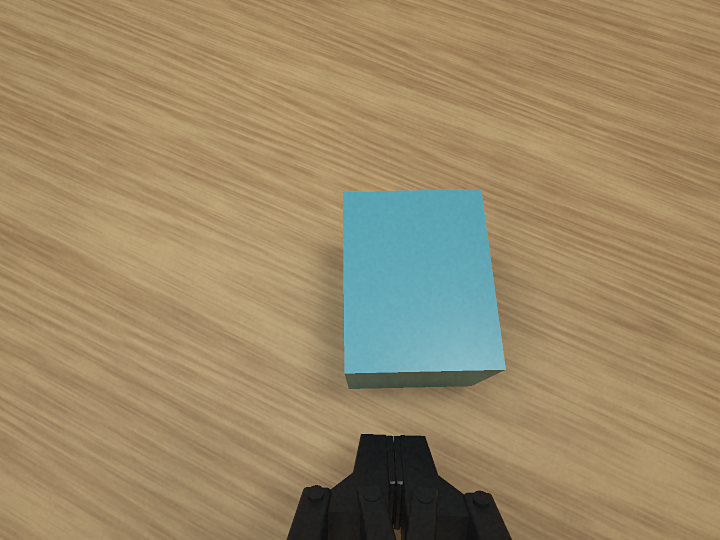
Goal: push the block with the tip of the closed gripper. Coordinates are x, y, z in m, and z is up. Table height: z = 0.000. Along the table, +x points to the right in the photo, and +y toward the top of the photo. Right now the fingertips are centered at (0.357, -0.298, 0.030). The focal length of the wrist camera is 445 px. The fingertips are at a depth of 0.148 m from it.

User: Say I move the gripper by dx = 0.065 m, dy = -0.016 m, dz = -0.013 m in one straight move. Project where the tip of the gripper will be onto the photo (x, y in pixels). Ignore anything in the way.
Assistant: (579, 507)

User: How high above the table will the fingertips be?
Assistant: 0.018 m

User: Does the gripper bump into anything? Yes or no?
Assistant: No
